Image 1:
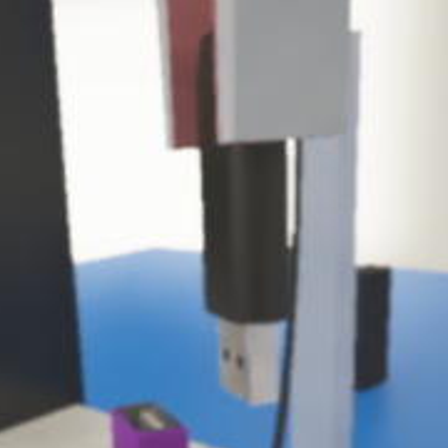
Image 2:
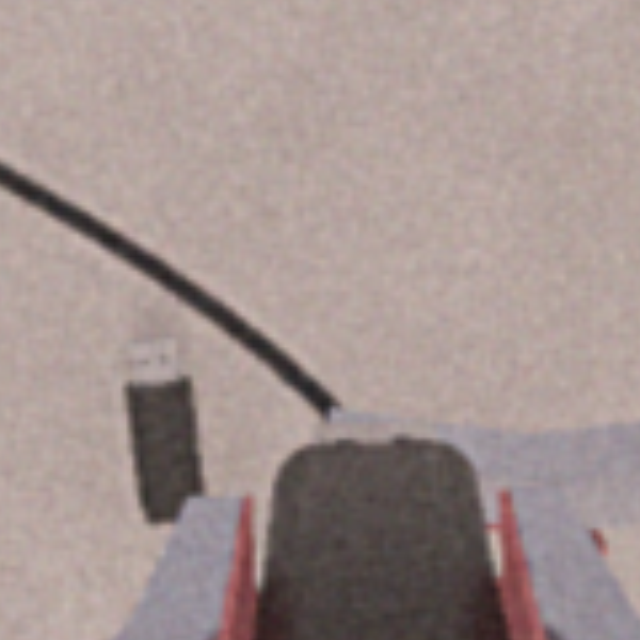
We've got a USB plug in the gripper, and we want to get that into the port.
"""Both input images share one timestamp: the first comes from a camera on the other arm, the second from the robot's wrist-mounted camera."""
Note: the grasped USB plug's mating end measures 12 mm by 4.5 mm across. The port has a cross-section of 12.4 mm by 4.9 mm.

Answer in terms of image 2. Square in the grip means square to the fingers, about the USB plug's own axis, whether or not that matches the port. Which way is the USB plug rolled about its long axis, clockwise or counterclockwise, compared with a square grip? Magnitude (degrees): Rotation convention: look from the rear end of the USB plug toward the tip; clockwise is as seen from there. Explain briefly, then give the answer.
Across its tip, its midline runs from (311, 445) to (436, 441)
Square in the fingers, that would run from (311, 445) to (436, 441)
So it's rolled about 0°
Answer: 0°
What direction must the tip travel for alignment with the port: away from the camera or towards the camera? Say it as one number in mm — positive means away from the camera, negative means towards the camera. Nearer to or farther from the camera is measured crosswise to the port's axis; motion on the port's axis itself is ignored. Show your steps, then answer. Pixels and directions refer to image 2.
Image 2: tip at (374, 443), port at (396, 596)
Image 1: tip at (248, 393), port at (146, 416)
Let g be the gap along the axis, d the offset away from image 2's camera, and s the offset to the right in image 2
s ≈ -1.5 mm
In image 2 it looks -14.7 mm out along the axis: 0.41 g + 0.91 d + 0.01 s = -14.7
In image 1 it looks 2.5 mm out along the axis: 0.96 g - 0.08 d - 0.28 s = 2.5
Solving: g = 0.8 mm, d = -16.5 mm
Answer: 16.5
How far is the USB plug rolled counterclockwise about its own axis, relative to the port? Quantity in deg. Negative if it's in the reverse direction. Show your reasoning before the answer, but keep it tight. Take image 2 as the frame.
Across its tip, its midline runs from (311, 445) to (436, 441)
Matched to the port, that would run from (311, 446) to (436, 440)
So it's rolled about 1° clockwise
Answer: -1
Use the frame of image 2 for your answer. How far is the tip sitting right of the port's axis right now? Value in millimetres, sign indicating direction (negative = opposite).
-1.5
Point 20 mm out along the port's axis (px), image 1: (138, 278)
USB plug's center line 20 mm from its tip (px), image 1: (244, 260)
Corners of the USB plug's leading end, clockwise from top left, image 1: (219, 386), (246, 382), (279, 401), (249, 405)
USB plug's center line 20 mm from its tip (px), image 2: (376, 519)
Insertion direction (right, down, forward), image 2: [0.02, -0.25, 0.97]
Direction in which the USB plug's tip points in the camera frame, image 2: [0.02, -0.25, 0.97]
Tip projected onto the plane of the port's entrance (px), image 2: (373, 440)
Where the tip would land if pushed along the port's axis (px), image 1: (248, 399)
